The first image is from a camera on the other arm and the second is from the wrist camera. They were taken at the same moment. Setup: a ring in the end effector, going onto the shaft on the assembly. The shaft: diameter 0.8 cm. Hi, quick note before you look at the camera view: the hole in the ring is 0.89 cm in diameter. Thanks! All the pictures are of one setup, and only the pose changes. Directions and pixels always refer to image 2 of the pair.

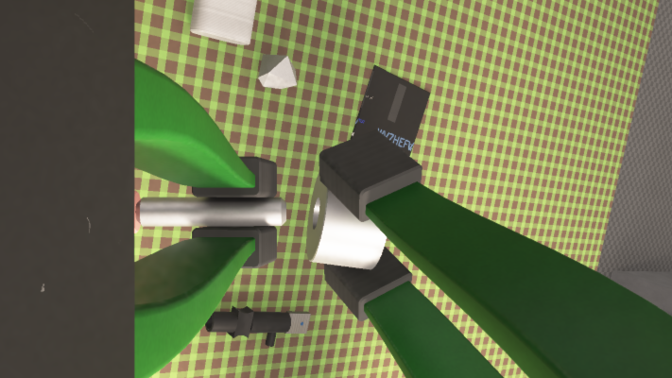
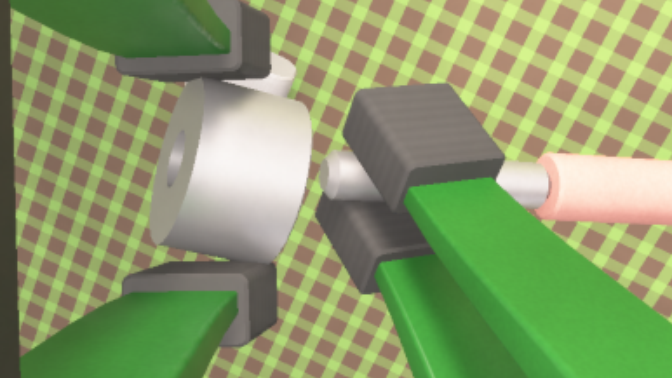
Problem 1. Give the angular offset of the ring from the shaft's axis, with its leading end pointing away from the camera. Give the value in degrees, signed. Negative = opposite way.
1

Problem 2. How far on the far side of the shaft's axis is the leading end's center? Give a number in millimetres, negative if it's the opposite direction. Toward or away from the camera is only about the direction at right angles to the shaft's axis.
-3

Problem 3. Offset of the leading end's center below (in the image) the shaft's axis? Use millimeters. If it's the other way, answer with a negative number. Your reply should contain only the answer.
2

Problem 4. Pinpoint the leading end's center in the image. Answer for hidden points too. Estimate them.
[280, 183]

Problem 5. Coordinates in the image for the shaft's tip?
[323, 174]

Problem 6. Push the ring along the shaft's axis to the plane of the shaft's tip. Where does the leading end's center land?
[328, 186]

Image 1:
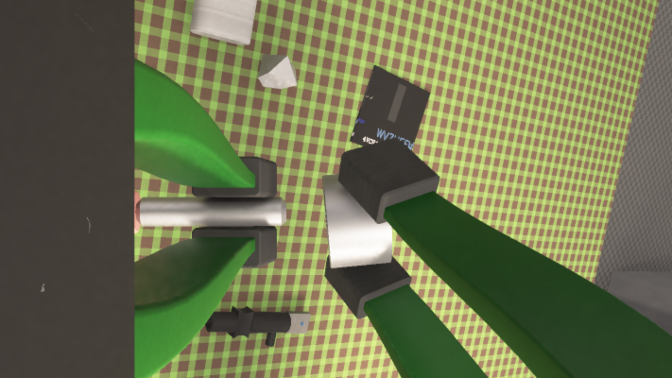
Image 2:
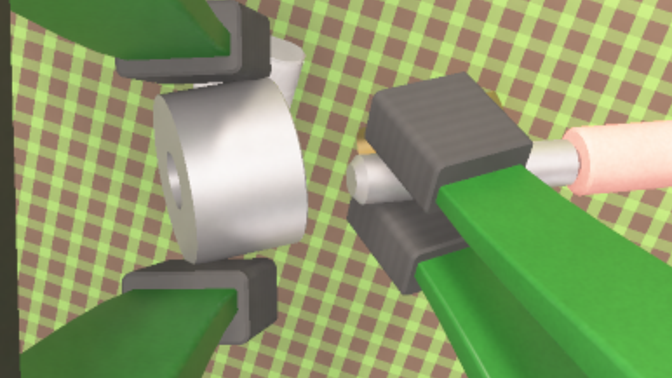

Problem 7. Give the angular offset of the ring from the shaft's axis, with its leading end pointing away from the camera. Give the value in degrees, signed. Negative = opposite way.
-1

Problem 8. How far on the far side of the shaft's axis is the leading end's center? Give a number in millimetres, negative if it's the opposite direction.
0

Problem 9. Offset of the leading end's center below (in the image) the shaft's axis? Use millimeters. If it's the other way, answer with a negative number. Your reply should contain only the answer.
-4

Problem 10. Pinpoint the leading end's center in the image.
[280, 159]

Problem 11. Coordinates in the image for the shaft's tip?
[351, 180]

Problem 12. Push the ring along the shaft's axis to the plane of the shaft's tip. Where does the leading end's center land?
[348, 154]

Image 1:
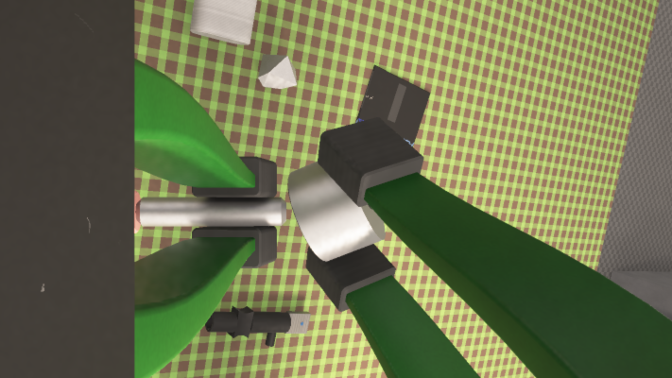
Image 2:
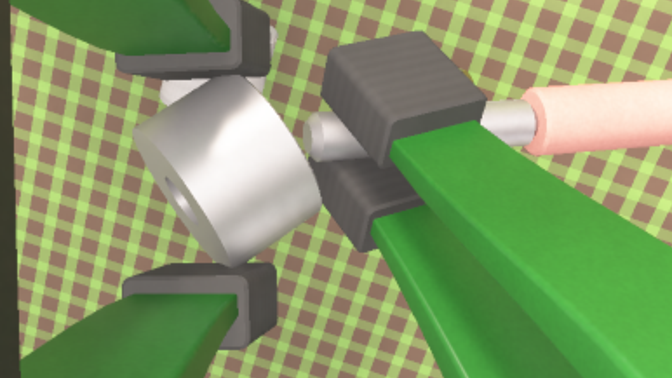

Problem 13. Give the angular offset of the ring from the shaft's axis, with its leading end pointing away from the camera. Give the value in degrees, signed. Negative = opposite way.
0

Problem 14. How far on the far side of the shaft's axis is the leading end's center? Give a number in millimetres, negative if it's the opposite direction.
-2

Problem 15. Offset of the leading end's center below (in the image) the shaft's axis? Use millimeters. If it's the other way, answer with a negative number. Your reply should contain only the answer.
0

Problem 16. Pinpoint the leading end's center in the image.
[272, 140]

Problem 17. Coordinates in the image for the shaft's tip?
[307, 137]

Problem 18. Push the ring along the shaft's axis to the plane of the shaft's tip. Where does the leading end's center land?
[311, 138]

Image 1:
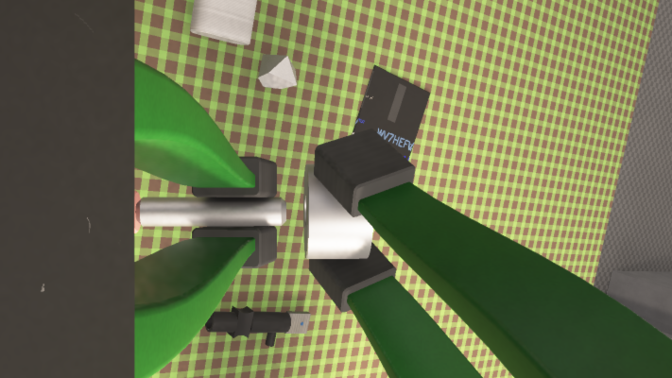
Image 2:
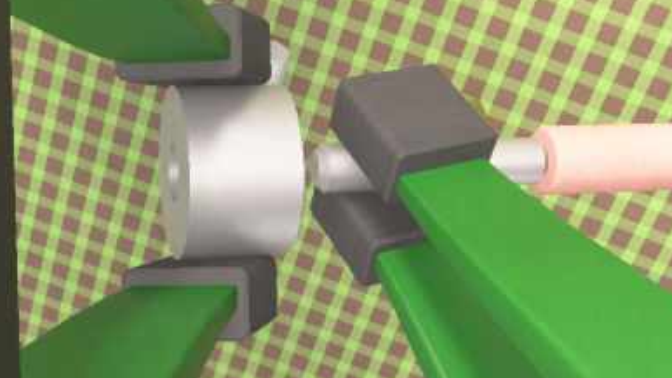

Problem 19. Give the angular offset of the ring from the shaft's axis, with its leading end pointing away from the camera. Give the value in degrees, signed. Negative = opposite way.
0

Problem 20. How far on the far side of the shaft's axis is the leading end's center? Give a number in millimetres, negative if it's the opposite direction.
0

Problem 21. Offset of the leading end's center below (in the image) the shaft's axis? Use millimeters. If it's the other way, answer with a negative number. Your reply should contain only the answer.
0

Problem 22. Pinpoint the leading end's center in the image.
[281, 169]

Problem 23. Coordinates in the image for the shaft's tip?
[314, 167]

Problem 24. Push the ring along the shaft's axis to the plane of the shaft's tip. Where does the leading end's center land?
[314, 167]

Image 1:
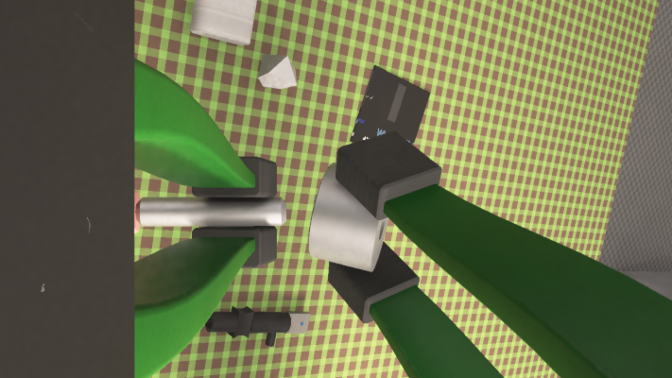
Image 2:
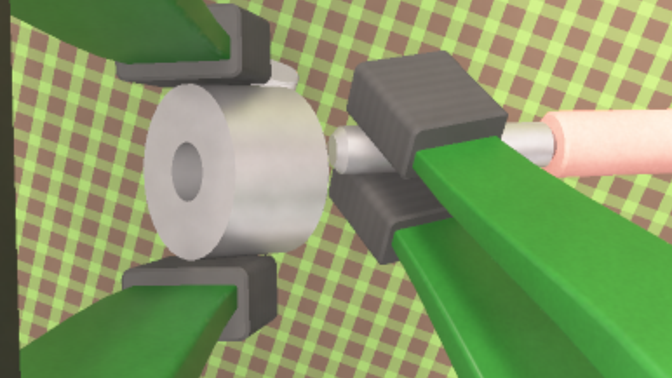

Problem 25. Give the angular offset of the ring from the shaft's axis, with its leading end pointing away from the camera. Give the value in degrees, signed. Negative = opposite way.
20

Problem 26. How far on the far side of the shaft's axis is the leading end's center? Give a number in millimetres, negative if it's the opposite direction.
-3

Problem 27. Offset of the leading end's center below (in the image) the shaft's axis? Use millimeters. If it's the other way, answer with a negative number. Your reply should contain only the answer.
3

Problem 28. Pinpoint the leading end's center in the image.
[279, 169]

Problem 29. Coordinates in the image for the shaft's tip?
[332, 150]

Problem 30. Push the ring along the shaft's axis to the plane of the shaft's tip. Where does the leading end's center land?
[337, 167]

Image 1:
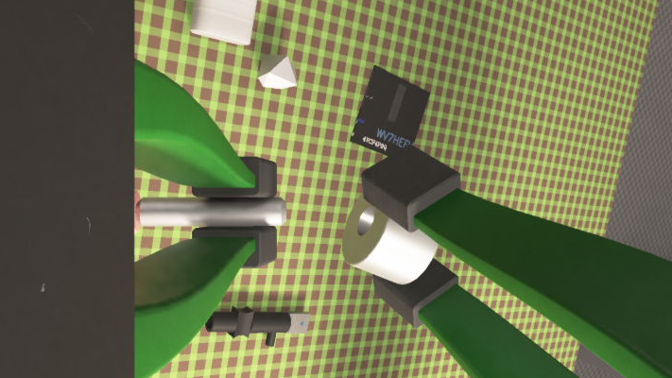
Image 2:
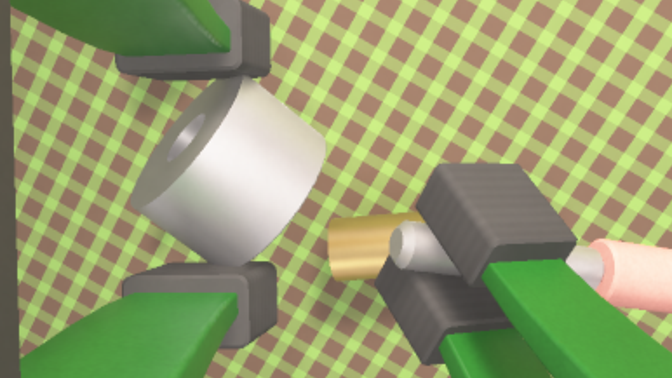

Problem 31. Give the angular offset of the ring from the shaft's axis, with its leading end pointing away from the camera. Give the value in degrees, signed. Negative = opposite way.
1

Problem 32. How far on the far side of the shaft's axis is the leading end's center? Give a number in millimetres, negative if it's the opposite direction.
0

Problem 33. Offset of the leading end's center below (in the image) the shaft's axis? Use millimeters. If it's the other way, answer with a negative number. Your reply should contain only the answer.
-4

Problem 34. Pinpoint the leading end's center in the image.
[270, 201]

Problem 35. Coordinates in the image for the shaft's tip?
[395, 243]

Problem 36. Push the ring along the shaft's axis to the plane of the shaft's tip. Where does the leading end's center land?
[398, 220]
